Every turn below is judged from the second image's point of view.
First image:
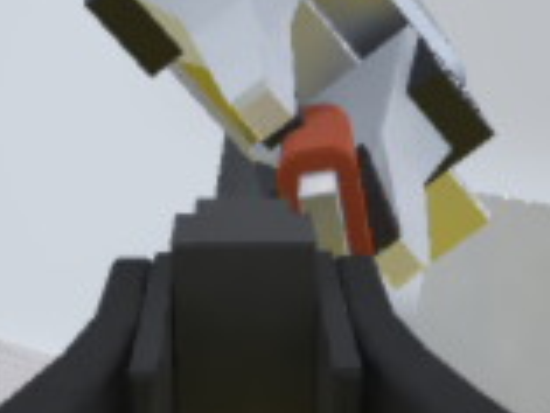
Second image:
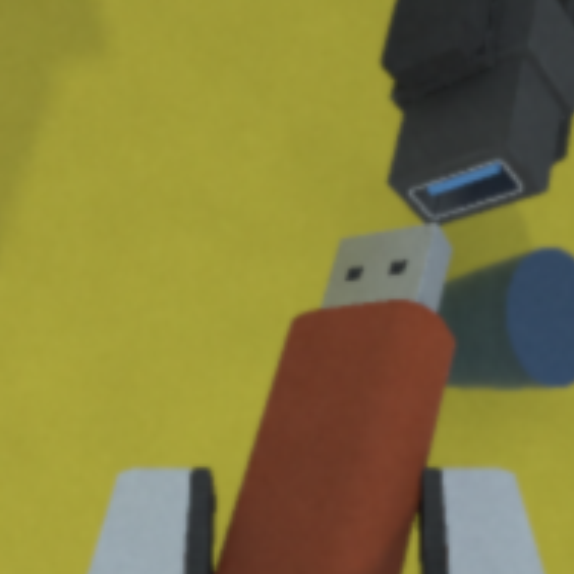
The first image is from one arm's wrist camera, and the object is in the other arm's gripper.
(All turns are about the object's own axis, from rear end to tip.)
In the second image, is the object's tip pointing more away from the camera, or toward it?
away

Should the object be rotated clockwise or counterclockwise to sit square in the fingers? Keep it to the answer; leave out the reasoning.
clockwise
